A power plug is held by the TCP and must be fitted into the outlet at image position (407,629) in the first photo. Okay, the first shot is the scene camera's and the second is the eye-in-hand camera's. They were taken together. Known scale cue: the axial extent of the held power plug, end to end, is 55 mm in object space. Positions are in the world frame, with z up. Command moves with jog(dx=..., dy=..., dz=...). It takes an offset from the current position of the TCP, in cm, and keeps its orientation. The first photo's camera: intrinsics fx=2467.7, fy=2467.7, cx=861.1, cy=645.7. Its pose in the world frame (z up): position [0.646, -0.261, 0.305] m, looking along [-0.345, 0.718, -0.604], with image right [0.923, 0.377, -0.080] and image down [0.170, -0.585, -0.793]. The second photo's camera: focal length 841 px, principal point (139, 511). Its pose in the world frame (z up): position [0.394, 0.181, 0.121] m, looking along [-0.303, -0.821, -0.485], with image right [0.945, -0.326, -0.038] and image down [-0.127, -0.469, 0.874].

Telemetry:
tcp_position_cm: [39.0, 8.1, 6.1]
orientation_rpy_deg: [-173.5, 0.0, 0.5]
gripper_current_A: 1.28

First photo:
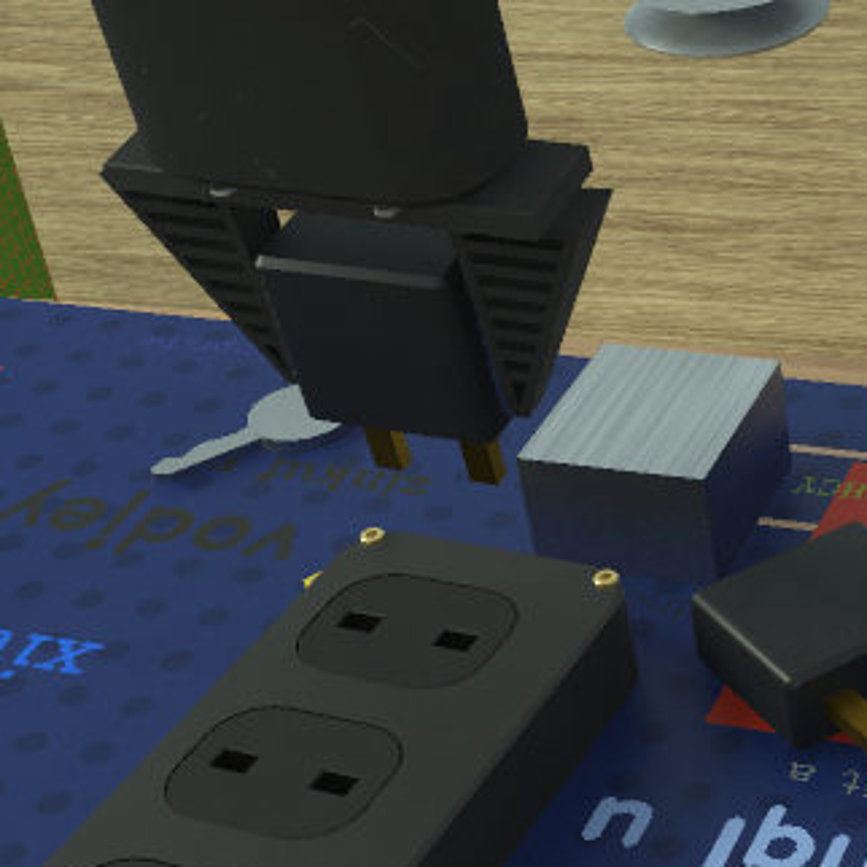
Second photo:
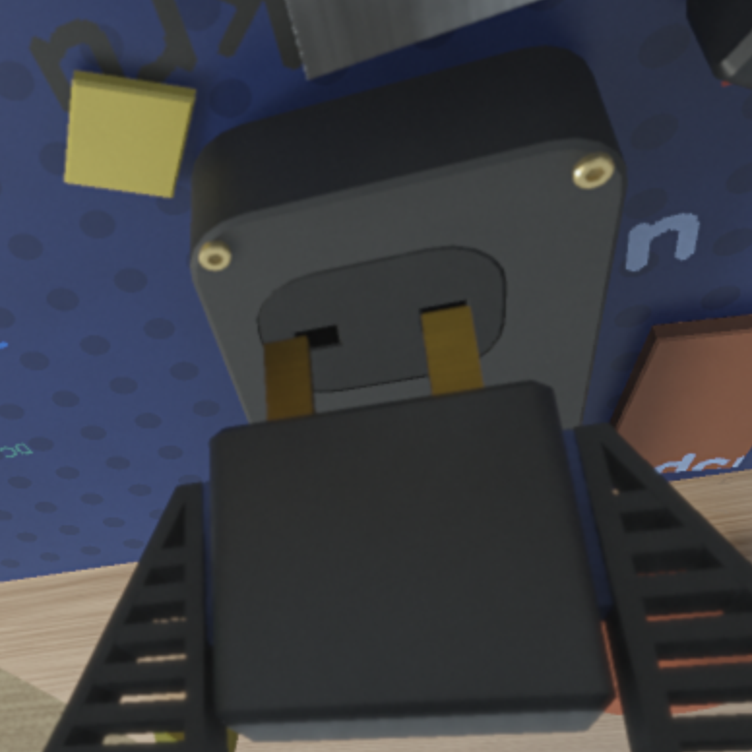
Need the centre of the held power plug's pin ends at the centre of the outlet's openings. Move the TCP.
jog(dx=0.2, dy=-2.5, dz=-2.1)
